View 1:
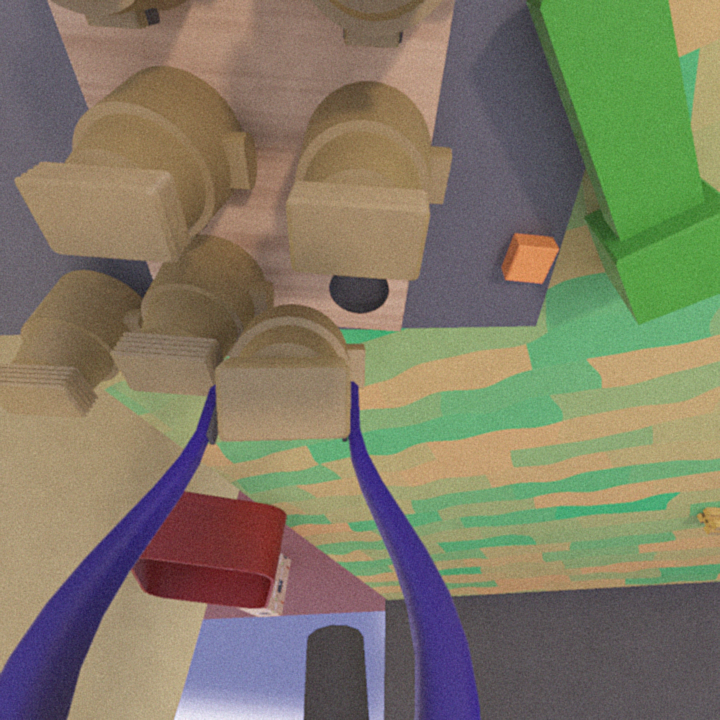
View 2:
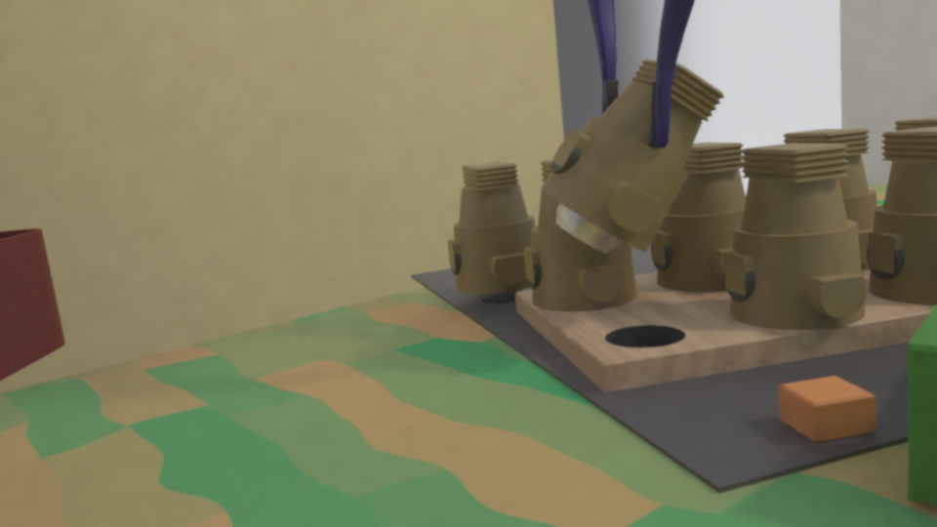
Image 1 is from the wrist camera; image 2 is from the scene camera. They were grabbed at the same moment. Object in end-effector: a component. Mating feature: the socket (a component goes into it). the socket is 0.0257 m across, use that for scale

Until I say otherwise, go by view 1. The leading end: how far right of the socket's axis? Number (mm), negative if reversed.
-21.5

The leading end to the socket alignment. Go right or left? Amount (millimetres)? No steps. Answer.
right, 21.5 mm

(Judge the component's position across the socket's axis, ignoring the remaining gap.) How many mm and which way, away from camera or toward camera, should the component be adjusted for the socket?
14.4 mm toward the camera.

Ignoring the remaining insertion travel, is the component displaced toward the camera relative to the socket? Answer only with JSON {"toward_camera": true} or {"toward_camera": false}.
{"toward_camera": false}

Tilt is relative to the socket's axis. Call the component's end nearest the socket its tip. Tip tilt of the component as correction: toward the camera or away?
As correction, the tip should be tilted 36° toward the camera.

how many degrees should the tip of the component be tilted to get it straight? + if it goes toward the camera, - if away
+36°

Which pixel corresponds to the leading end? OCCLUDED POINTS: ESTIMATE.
(294, 356)

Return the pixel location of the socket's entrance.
(359, 290)

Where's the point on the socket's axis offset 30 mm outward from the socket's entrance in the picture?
(354, 338)

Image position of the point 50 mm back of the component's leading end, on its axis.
(287, 389)

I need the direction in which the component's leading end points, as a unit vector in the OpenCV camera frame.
[-0.12, -0.20, 0.97]

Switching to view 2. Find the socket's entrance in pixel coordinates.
(644, 336)

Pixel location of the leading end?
(581, 237)

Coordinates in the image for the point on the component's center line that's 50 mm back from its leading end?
(661, 110)

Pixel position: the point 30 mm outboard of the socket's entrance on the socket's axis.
(639, 245)

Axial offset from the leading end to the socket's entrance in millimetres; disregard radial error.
30.9 mm

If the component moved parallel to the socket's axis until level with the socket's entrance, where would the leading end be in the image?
(587, 324)

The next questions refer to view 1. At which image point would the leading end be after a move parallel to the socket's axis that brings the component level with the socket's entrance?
(305, 307)

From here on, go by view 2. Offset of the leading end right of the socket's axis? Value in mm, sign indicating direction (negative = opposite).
-18.6

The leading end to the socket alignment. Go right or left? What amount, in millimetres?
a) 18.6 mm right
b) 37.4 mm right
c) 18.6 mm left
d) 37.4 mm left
a
